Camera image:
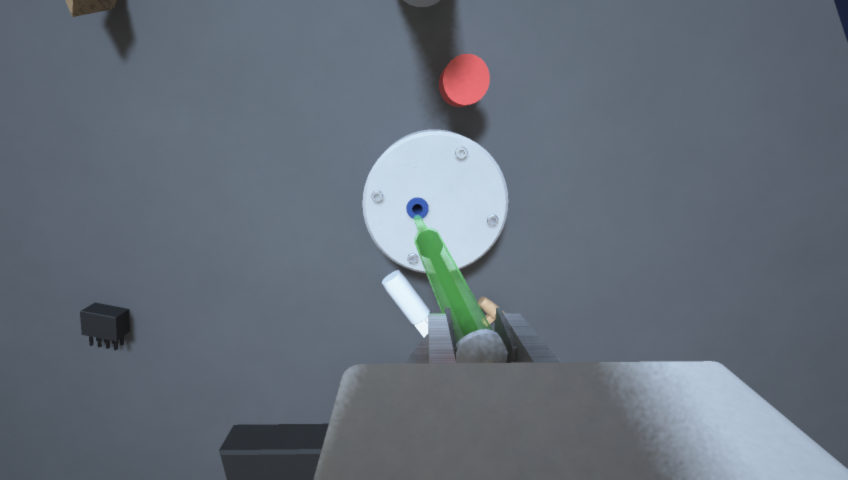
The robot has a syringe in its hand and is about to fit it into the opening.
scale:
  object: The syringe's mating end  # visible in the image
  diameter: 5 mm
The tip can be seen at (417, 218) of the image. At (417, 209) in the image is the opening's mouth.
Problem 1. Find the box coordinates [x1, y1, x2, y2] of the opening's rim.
[412, 203, 422, 214]
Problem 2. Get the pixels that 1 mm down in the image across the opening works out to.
1.8
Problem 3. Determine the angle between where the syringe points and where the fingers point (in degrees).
12°
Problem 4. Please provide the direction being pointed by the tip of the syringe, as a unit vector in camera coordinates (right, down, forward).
[-0.20, -0.45, 0.87]
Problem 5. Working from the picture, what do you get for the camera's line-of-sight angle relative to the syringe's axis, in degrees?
26°
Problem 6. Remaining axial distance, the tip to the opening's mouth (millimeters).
Hard to tell when looking along the axis: about 0 to 17 mm. A side view would settle it.
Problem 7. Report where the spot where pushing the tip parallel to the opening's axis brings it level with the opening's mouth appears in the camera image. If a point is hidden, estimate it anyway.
(417, 213)
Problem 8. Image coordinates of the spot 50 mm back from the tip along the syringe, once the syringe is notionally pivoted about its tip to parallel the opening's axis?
(417, 256)
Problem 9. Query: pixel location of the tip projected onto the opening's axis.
(417, 214)
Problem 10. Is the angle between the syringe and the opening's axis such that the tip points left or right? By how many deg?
left, 11°
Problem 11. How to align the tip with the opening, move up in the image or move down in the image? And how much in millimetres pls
up, 2 mm
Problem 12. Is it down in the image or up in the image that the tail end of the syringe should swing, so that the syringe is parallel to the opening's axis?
up
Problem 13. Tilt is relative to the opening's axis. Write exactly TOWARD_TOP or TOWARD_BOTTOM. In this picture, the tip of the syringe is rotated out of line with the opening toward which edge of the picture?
TOWARD_TOP
